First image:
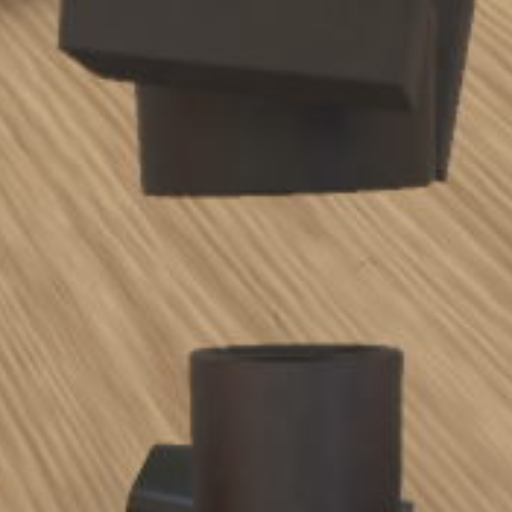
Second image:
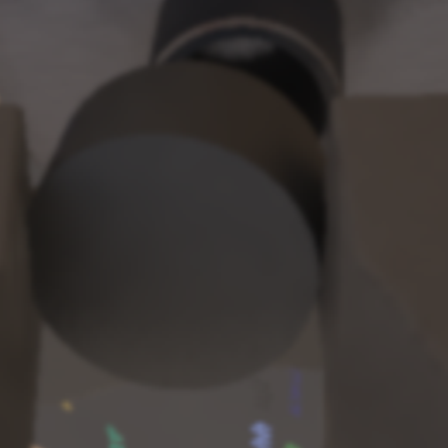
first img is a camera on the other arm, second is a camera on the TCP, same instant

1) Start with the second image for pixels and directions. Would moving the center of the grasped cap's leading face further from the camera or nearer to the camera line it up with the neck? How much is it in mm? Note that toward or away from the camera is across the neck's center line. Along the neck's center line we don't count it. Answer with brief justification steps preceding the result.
The second image: leading end at [191, 187], neck at [241, 115]
The first image: leading end at [287, 189], neck at [295, 349]
Let g be the gap along the axis, d the offset away from the second image's camera, and s the offset to the right in the second image
s ≈ -3.4 mm
In the second image it looks 6.0 mm out along the axis: 0.47 g + 0.88 d + 0.02 s = 6.0
In the first image it looks 12.0 mm out along the axis: 1.0 g - 0.02 d + 0.06 s = 12.0
Solving: g = 12.2 mm, d = 0.4 mm
Final answer: 0.4 mm nearer
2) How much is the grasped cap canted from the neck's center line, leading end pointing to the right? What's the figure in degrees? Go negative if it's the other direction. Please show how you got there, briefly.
Leading end at [191, 187]
10 mm back along its center line: [171, 253]
If it were straight, that would be at [182, 254]
The difference has a component of 11.3 px to the left
At about 13.33 px/mm, that's 11.3 / 13.33 = 0.8 mm
Its tail end leans asin(0.8 / 10) = 5° that way, so its leading end points to the right
Final answer: 5
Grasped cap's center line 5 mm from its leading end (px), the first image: [285, 119]
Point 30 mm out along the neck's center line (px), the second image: [223, 313]
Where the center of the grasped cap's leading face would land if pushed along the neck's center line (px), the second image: [201, 115]
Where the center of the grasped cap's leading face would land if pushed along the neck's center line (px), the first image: [289, 352]
